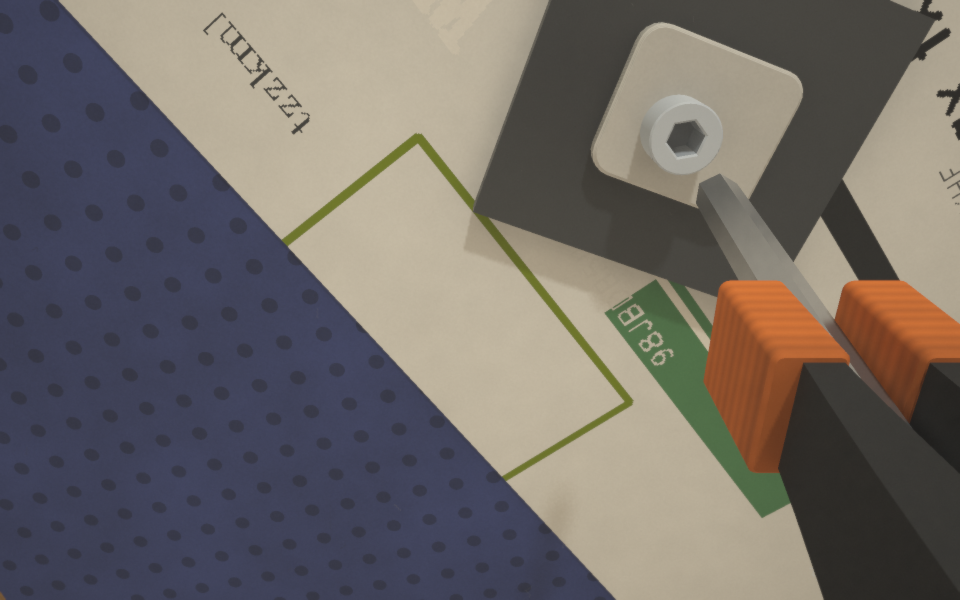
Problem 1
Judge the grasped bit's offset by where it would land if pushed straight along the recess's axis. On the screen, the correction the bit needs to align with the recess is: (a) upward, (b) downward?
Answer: (a) upward
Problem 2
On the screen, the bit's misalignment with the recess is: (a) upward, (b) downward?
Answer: (b) downward
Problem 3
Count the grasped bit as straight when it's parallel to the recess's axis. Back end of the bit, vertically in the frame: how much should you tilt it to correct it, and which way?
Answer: 8°, up
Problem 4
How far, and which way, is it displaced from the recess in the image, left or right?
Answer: 1.7 mm left
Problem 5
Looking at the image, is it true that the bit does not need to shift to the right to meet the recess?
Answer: No
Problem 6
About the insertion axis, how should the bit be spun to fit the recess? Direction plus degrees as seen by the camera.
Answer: CW 20°
